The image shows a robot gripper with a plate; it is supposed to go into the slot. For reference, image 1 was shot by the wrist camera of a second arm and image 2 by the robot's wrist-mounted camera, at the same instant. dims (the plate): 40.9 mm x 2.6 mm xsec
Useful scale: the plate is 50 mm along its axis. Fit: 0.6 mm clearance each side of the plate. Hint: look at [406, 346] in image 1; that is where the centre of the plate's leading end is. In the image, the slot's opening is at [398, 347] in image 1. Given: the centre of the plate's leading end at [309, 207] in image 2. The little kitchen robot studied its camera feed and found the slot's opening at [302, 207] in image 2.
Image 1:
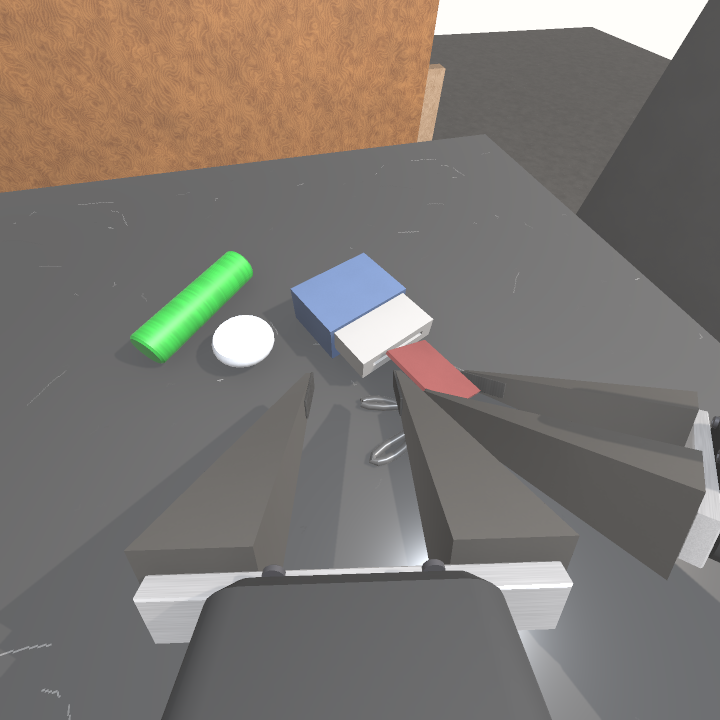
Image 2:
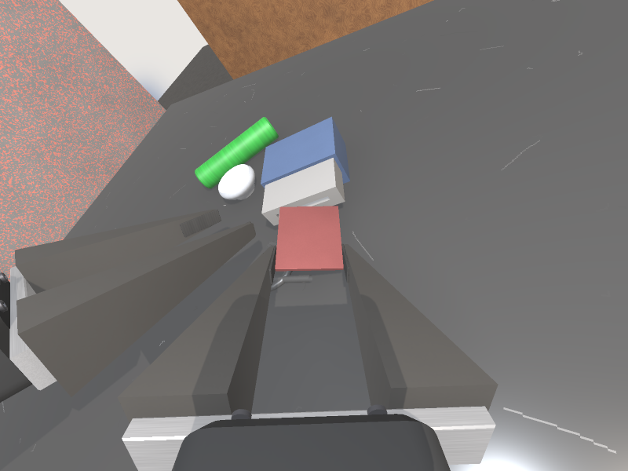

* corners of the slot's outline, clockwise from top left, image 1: [373, 362], [422, 330], [421, 334], [373, 366]
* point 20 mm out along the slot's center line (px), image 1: [420, 368]
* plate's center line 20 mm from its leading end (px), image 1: [427, 366]
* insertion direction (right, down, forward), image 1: [-0.62, -0.66, 0.42]
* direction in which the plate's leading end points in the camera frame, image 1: [-0.62, -0.66, 0.42]
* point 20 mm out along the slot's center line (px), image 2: [301, 229]
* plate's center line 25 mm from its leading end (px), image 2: [309, 236]
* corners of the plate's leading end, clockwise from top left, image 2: [279, 206], [338, 205], [337, 208], [280, 209]
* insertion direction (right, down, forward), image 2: [-0.01, -0.80, 0.59]
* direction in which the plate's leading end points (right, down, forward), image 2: [-0.01, -0.80, 0.59]
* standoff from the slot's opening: 2 mm
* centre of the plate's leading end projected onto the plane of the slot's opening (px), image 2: [309, 205]
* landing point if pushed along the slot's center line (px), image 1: [404, 344]
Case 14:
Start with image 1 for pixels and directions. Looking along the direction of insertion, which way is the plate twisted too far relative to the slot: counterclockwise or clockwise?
clockwise
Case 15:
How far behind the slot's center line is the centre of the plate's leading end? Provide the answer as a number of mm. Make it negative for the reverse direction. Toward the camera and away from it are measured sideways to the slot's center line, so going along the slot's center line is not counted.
+3
